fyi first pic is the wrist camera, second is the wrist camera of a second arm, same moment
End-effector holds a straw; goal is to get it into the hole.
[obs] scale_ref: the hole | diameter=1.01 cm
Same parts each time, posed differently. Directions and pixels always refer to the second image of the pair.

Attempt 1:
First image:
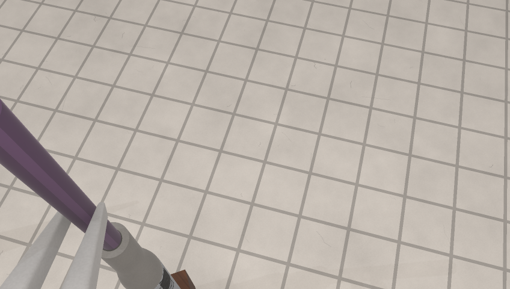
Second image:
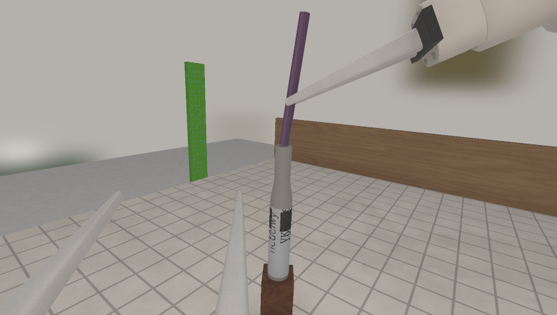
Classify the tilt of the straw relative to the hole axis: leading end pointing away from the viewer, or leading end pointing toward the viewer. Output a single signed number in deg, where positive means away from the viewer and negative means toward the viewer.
-3

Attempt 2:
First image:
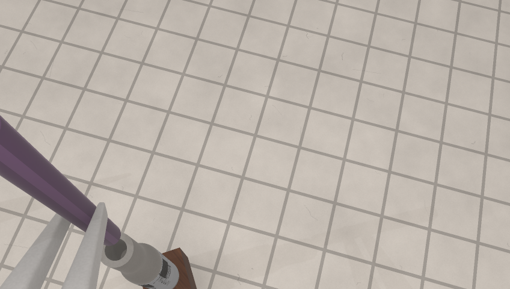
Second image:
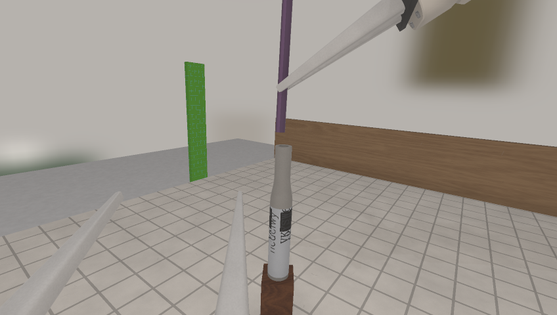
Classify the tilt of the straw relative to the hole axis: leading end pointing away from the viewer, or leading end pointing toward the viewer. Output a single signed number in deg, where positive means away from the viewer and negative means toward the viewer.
-3

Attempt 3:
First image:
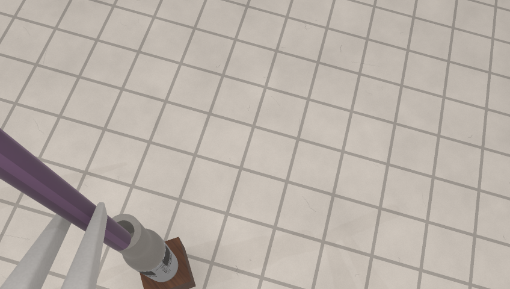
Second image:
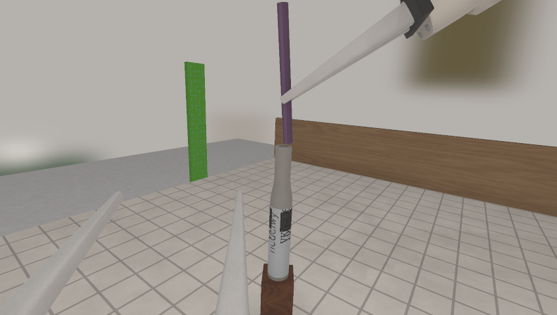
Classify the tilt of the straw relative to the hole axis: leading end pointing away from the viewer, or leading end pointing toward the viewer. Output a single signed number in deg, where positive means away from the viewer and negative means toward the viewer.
4

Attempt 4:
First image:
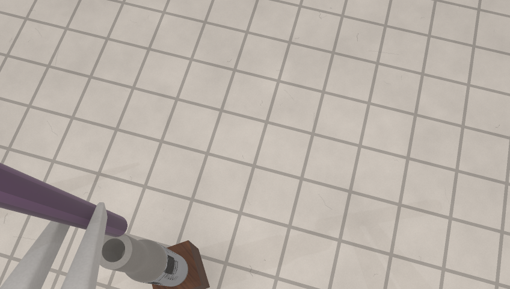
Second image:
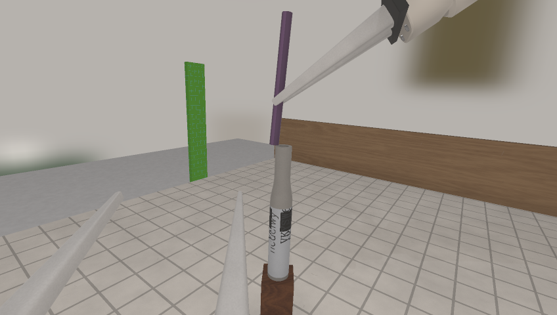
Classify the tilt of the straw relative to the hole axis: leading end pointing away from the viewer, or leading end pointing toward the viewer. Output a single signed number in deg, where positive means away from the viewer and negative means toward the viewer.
0
